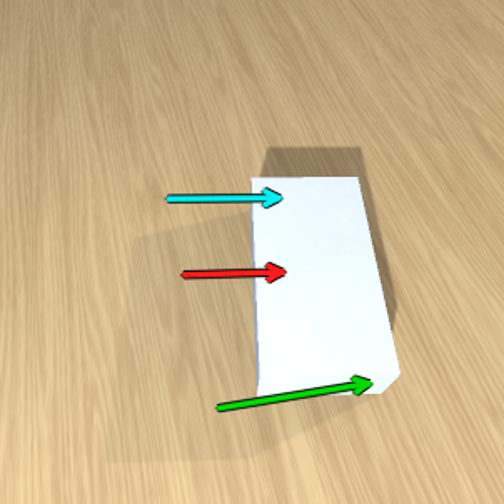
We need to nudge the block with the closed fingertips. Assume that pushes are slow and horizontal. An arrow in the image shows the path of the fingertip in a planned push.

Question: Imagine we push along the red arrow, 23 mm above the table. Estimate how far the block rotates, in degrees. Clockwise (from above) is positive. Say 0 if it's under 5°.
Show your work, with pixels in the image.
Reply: The push goes from (184, 274) to (281, 272).
In the image, it goes mostly right.
The center of mass is at (311, 277). Projected to the push's height, it's at (313, 271).
The push's line passes through the center of mass.
Pushing right, through the center of mass, slides it with almost no turn.
Answer: 0
